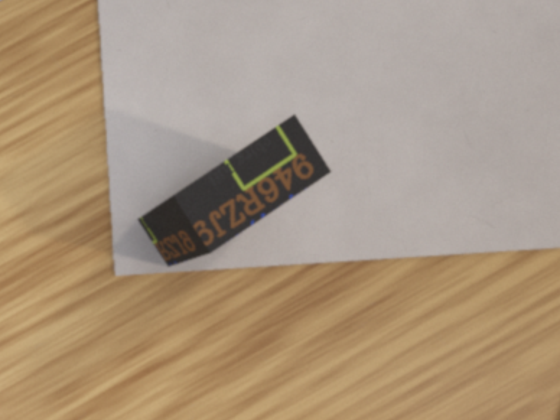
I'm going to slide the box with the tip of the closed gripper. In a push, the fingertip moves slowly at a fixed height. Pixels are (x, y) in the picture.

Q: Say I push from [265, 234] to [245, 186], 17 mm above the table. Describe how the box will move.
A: It slides, and turns counterclockwise by about 15° (seen from above).
